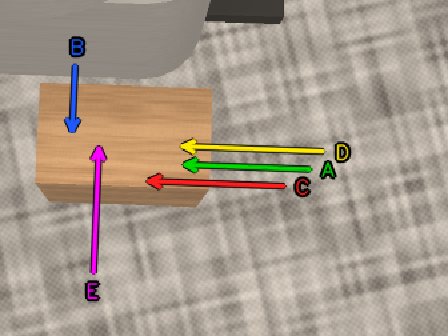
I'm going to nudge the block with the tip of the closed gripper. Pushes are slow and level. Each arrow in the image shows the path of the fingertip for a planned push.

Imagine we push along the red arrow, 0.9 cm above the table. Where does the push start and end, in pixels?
From (283, 186) to (149, 181)

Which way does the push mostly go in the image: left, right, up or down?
left

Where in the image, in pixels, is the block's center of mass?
(124, 149)

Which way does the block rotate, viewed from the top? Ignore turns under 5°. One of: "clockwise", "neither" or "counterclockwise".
clockwise
